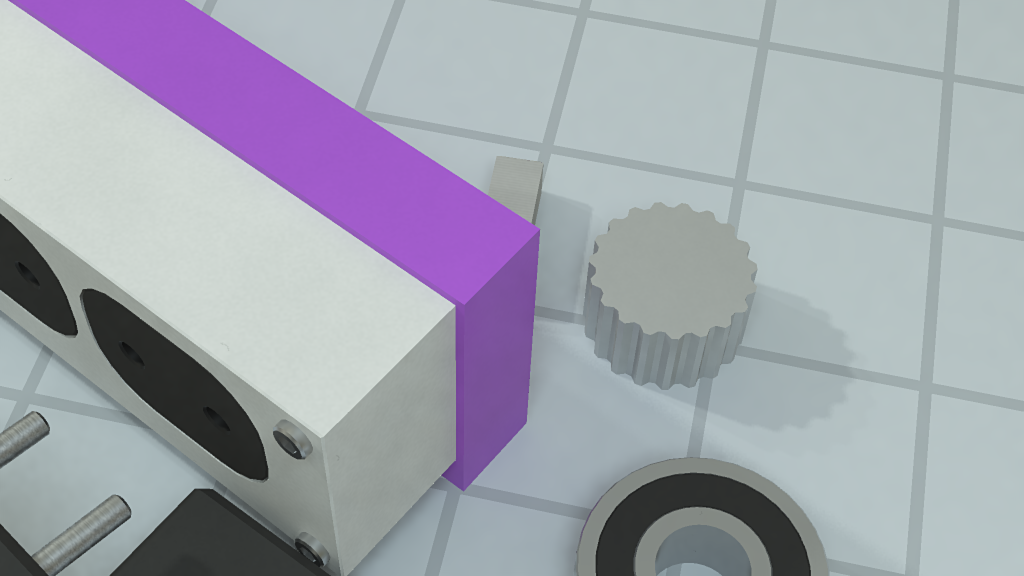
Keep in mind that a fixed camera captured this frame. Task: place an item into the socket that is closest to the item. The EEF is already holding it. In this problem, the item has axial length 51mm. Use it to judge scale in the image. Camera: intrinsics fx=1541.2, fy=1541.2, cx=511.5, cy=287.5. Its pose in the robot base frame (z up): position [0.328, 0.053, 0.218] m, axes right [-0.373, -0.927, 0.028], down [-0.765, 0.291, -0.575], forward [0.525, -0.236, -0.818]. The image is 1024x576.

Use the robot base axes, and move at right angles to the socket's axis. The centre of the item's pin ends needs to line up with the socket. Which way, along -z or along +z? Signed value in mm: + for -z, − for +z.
3.9
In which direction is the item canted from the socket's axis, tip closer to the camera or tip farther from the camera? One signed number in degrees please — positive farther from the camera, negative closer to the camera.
3
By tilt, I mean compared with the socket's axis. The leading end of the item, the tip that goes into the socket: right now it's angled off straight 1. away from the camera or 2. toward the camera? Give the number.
1
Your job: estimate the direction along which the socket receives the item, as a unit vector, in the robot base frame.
[0.49, -0.87, 0.00]
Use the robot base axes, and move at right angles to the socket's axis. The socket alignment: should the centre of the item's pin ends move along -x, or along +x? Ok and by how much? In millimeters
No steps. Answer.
+x, 1.0 mm
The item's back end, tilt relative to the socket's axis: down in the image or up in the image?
up
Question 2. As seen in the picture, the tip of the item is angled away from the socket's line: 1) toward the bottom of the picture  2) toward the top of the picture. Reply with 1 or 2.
1
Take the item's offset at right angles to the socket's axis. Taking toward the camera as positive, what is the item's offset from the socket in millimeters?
3.9 mm
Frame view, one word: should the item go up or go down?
down
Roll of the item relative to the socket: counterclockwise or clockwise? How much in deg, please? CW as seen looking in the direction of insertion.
clockwise, 6°
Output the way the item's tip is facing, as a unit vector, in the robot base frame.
[0.43, -0.90, -0.09]
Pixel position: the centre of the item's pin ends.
x=83, y=462
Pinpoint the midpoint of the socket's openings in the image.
x=173, y=387
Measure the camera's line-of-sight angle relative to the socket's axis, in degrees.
74°
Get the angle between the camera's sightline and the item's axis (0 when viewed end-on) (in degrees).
75°
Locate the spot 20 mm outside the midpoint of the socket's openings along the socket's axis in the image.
x=78, y=474
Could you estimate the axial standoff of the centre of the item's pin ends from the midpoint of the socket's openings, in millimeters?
19.1 mm
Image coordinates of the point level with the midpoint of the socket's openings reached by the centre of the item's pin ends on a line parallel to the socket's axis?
x=175, y=378
